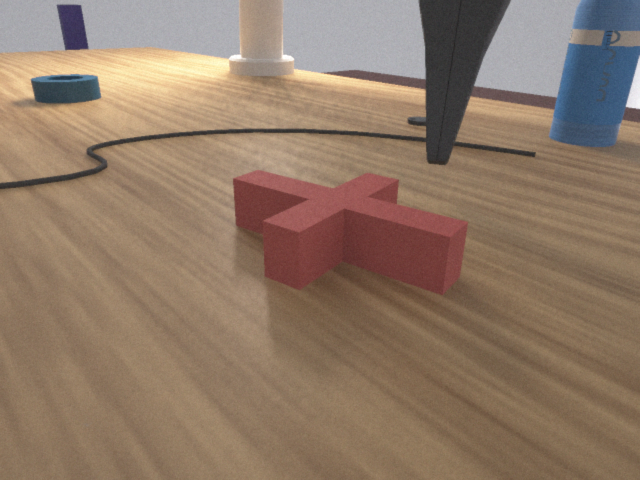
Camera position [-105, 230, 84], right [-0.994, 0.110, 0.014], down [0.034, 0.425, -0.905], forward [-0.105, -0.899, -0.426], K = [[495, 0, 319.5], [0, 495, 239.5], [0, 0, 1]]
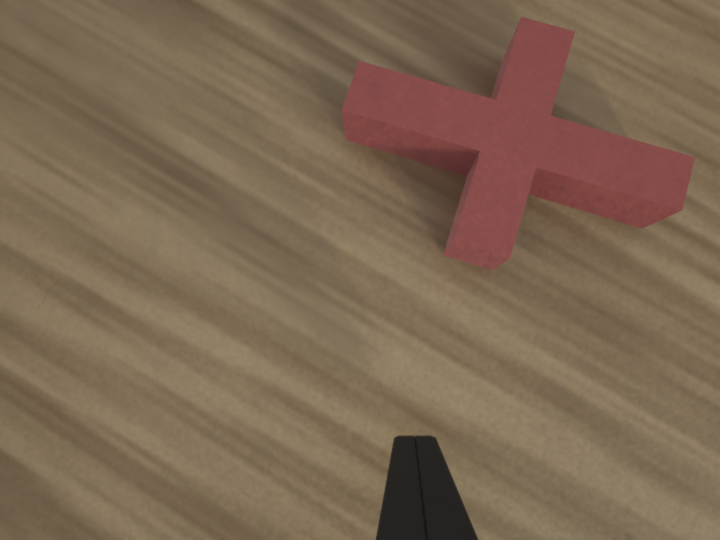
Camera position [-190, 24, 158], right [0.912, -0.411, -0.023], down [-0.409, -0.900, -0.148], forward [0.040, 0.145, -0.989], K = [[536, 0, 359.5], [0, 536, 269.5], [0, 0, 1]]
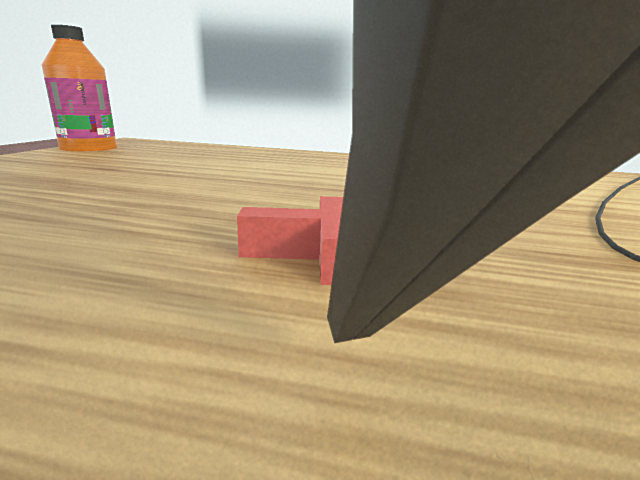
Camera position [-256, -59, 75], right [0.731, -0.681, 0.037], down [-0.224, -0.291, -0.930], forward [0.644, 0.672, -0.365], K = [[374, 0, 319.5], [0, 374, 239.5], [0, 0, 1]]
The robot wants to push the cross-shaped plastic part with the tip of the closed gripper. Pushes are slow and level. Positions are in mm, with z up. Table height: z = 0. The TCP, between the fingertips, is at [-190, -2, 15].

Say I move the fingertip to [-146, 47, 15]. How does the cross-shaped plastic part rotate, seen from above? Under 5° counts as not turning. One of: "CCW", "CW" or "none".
none

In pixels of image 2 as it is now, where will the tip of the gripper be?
[485, 207]
